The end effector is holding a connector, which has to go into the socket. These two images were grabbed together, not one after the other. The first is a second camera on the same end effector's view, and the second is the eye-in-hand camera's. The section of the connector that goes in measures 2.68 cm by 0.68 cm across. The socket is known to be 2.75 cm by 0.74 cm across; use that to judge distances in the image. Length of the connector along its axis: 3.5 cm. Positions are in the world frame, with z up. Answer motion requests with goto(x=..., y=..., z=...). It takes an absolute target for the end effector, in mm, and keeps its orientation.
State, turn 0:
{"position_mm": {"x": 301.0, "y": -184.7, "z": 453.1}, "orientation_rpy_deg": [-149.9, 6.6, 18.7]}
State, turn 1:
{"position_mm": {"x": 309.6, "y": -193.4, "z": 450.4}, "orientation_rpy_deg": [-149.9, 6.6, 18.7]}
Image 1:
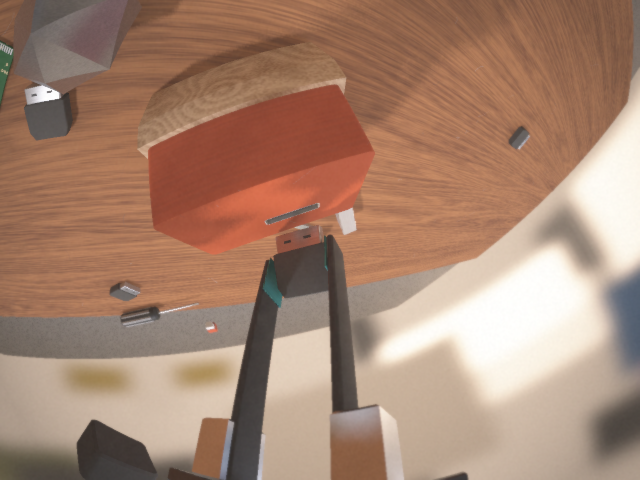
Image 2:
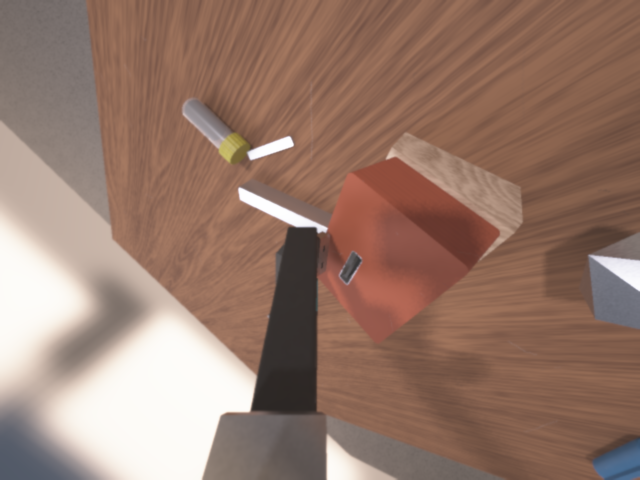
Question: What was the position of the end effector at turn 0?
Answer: {"x": 301.0, "y": -184.7, "z": 453.1}
